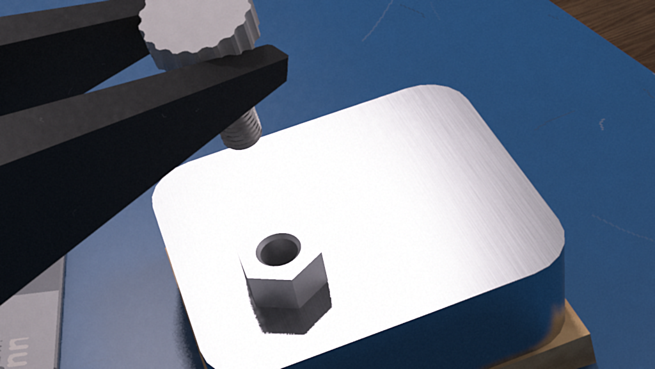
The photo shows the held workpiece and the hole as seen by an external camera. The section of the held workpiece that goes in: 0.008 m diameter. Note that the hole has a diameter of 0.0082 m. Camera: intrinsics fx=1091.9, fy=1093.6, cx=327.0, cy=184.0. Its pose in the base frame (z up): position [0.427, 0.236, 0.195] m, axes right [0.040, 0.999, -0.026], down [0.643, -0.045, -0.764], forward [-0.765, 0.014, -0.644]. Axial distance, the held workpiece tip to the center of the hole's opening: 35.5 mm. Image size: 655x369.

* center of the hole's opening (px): (278, 249)
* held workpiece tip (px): (242, 135)
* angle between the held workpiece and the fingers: 70.0 deg
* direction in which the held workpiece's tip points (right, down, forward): [0.18, 0.58, 0.80]
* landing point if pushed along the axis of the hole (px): (276, 262)

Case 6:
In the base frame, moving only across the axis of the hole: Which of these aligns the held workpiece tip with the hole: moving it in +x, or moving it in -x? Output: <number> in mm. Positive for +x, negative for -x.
-4

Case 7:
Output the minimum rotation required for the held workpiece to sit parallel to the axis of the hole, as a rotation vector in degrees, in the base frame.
[-2, -11, -1]

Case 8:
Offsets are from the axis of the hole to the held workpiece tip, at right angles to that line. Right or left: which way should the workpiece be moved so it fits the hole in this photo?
right

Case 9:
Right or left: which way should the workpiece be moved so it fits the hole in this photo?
right

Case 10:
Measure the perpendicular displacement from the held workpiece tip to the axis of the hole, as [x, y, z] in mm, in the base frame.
[-3.9, 0.4, 0.2]

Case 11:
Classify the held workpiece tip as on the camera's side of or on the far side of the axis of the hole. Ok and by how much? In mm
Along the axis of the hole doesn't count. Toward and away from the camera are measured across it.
camera's side, 4 mm

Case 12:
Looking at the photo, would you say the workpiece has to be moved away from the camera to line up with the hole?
Yes

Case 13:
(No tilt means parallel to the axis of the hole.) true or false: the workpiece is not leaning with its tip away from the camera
false

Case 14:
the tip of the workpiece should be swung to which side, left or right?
left

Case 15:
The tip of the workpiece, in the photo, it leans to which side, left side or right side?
right
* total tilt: 11.3 deg
